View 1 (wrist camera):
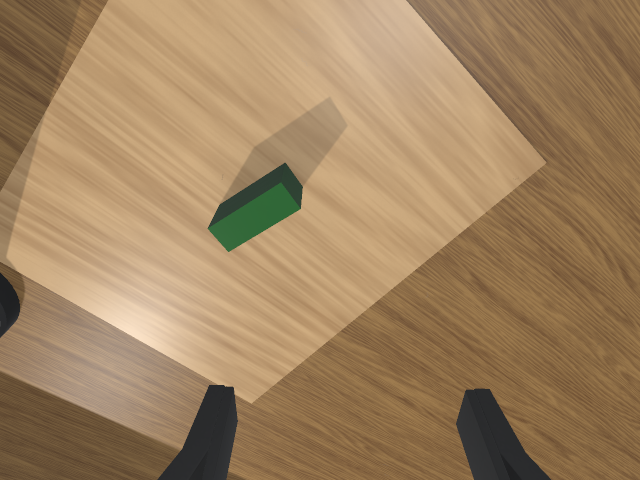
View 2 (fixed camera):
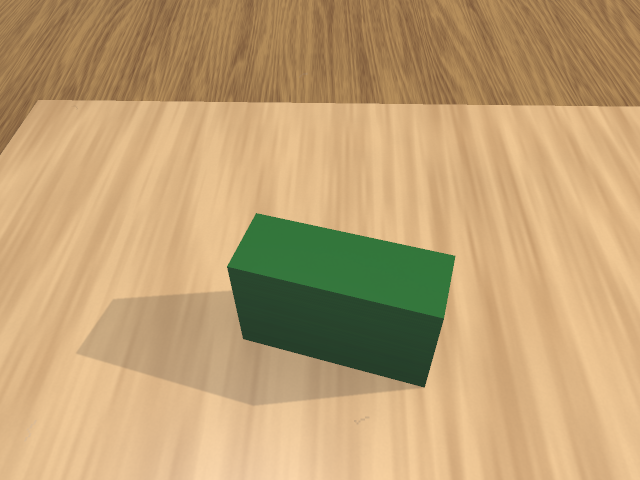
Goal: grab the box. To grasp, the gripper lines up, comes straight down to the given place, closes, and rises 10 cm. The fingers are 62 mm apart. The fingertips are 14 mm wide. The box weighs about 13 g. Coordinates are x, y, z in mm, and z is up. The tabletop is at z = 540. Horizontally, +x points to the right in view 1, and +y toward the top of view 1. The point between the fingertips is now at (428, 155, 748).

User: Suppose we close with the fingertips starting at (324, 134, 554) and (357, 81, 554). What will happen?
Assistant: The fingers miss it, and close on air.
